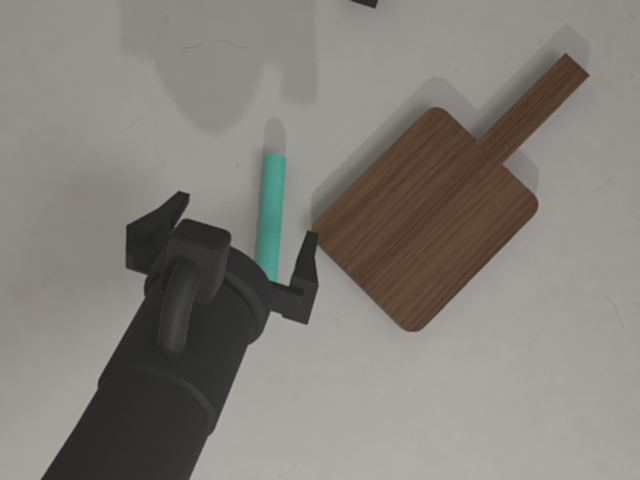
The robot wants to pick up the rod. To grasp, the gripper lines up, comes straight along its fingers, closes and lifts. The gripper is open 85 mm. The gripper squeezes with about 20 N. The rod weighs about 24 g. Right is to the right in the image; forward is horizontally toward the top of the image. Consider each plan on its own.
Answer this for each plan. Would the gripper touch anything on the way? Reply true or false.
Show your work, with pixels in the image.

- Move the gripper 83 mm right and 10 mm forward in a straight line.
Path of the gripper's tip: [247, 216] to [367, 202]
Height above the table: 60 mm to 60 mm
Nothing is in the way.
Answer: false

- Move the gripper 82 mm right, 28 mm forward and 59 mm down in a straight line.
Path of the gripper's tip: [247, 216] to [361, 192]
Height above the table: 60 mm to 1 mm
After 73 mm, a finger hits the rod at [272, 185].
Answer: true
